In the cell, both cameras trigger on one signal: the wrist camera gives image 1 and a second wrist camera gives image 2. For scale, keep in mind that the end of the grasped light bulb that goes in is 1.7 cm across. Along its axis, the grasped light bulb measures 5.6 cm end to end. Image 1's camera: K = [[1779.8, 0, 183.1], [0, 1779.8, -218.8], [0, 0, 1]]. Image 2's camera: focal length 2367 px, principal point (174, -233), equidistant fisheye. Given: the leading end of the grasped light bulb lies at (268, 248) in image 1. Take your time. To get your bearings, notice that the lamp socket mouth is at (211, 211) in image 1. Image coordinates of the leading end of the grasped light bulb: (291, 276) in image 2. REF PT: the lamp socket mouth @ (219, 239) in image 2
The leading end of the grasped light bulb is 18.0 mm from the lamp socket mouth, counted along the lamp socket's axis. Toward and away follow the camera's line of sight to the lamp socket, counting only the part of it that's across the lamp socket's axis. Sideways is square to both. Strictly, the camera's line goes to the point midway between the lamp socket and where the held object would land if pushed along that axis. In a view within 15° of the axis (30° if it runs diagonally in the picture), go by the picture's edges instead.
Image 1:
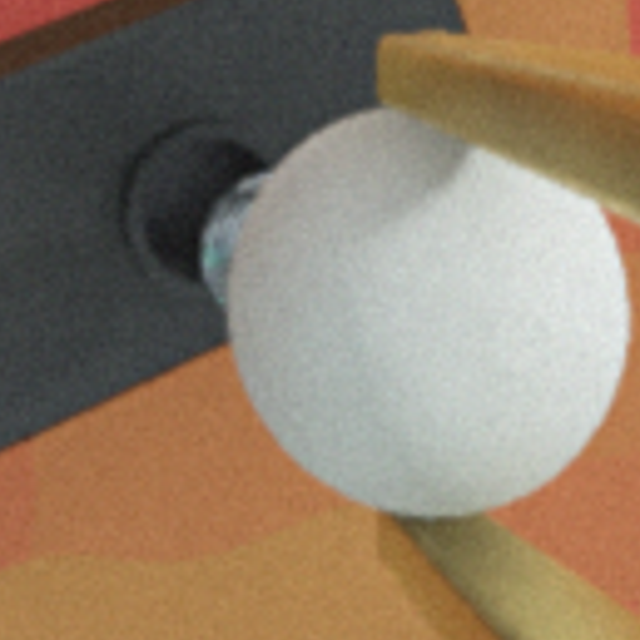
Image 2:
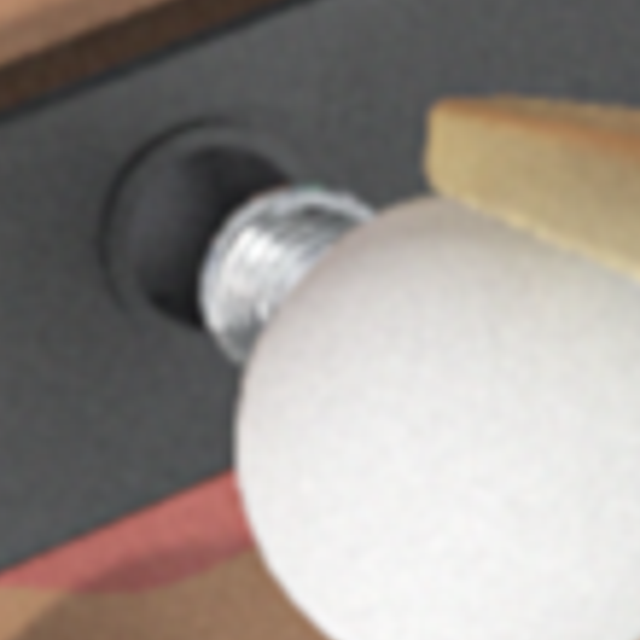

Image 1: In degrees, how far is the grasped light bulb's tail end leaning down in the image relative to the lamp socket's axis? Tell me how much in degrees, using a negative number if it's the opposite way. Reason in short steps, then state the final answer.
Leading end at (268, 248)
50 mm back along its center line: (486, 325)
If it were straight, that would be at (488, 393)
The difference has a component of 66.1 px up in the image
At about 11.66 px/mm, that's 66.1 / 11.66 = 5.7 mm
Its tail end leans asin(5.7 / 50) = 7° that way, so its leading end points down in the image
Final answer: -7

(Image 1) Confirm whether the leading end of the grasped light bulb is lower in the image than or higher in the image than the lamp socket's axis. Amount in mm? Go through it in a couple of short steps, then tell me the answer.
Leading end at (268, 248), lamp socket at (211, 211)
Gap along the axis ≈ 18.0 mm
Pushed straight in, it lands at (212, 212)
Its miss has a component of 1.1 px down in the image
Scale that way ≈ 8.21 px/mm
Offset = 1.1 / 8.21 = 0.1 mm
Final answer: 0.1 mm lower
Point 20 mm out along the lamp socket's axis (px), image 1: (274, 252)
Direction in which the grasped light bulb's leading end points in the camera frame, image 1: [-0.33, 0.11, 0.94]
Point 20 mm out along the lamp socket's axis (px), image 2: (301, 282)
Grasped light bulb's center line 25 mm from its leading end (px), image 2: (413, 375)
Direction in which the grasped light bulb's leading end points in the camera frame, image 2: [-0.33, -0.11, 0.94]
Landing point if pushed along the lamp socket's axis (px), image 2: (218, 237)
